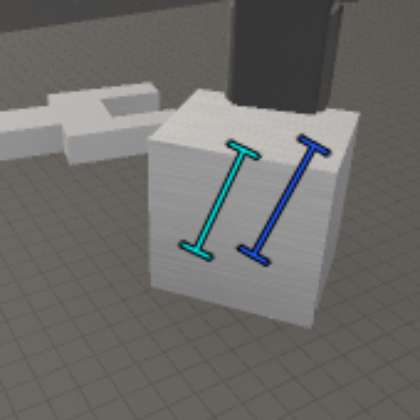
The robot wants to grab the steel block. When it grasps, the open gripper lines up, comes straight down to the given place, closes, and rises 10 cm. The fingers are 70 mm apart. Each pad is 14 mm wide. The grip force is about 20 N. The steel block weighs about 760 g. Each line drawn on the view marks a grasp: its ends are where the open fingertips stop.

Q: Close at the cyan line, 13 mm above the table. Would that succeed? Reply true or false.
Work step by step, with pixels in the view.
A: Open fingertips: (196, 250) and (243, 150)
Way in: a finger hits the steel block at (224, 154).
Answer: false
